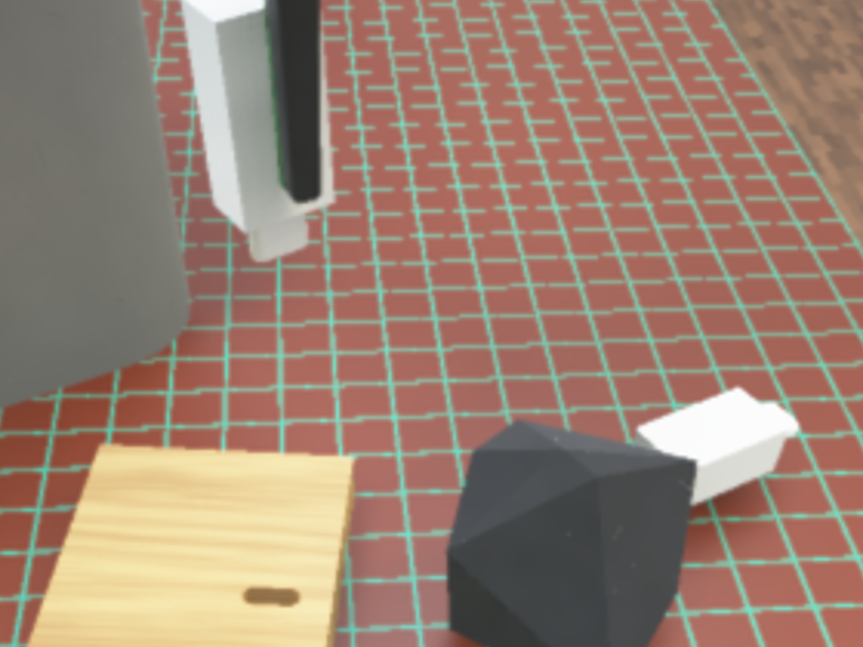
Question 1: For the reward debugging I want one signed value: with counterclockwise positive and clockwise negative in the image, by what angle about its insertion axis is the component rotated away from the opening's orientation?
36°
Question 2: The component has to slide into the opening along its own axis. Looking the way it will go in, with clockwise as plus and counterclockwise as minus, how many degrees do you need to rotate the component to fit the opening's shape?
+36°
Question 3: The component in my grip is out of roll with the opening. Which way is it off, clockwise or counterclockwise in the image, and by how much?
Counterclockwise, by 36°.
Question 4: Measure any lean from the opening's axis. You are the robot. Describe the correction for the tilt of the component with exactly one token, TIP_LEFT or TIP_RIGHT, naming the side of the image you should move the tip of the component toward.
TIP_LEFT
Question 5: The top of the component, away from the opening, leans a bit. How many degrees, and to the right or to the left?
2° to the left
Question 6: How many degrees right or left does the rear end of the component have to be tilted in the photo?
2° right.
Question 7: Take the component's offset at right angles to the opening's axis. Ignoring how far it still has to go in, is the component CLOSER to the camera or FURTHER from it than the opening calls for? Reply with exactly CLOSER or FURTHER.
FURTHER
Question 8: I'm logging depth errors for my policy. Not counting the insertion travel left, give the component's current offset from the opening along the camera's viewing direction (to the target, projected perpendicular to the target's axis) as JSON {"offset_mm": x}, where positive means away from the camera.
{"offset_mm": 26.6}
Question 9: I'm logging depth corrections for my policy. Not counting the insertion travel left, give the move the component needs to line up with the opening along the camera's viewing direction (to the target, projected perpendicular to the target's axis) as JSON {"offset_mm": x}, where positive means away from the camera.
{"offset_mm": -26.6}
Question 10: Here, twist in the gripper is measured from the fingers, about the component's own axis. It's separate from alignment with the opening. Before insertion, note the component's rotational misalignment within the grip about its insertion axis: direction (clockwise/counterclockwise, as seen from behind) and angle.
Counterclockwise, 11°
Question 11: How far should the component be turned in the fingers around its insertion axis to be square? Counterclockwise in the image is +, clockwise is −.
-11°
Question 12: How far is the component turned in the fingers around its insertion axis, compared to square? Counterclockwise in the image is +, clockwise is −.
11°
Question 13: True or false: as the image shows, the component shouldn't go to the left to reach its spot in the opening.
False
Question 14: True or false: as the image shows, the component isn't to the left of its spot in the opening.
True
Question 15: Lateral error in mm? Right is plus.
7.7 mm
